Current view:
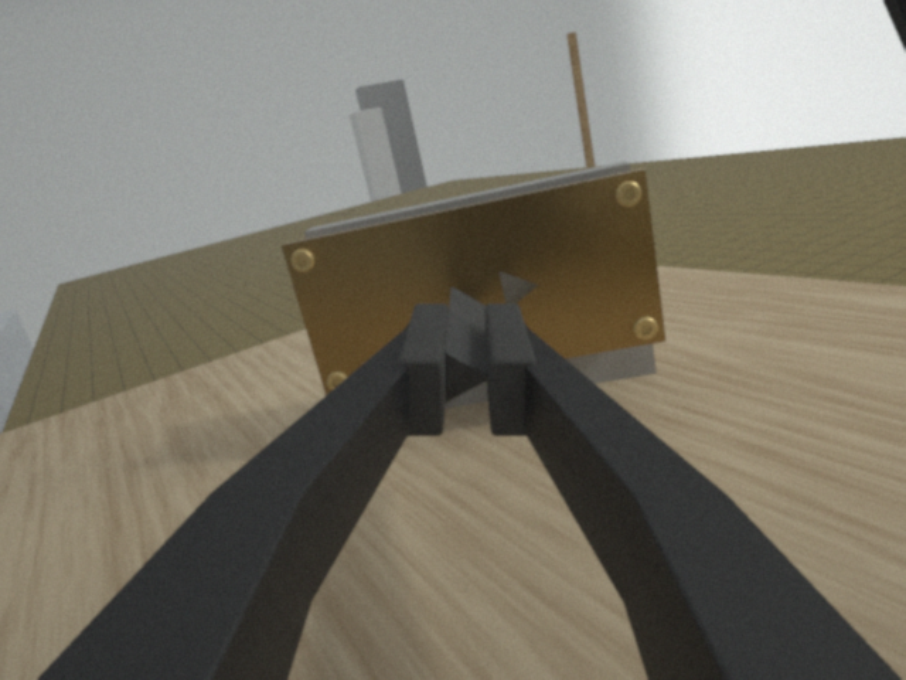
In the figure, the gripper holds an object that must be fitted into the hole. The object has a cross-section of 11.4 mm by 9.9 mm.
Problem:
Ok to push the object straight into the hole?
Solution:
Not yet. Swing the object's rear end 3 degrees to the left, pivoting on its leading end. Roll it 12 degrees anticlockwise, as seen from its rear end. Move the object 14.6 mm to the right and 3.5 mm toward the top of the picture. Then guide it straight in.
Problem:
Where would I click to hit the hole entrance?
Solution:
(515, 289)
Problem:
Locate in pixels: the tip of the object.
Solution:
(463, 306)
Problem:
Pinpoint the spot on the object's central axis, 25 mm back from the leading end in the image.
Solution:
(462, 331)
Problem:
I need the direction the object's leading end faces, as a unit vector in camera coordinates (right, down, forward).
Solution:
[0.02, -0.31, 0.95]
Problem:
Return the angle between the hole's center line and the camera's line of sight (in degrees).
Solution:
14
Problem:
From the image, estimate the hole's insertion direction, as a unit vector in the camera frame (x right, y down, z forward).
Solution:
[0.08, -0.32, 0.94]
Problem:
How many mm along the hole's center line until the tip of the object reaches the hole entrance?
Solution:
Can't tell exactly when looking along the axis: roughly 0 to 11 mm. A side view would settle it.
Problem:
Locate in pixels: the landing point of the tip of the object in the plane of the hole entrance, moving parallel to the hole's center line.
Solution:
(464, 300)
